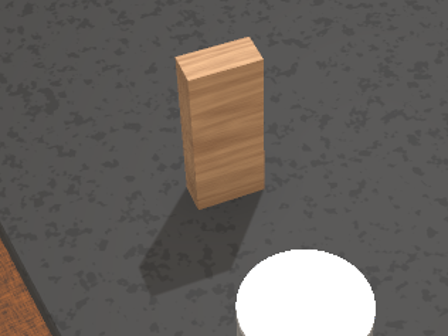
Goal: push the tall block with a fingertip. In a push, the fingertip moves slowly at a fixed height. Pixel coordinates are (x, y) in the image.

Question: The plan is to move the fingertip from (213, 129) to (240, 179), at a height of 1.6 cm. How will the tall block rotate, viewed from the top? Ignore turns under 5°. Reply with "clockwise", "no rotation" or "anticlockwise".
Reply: clockwise
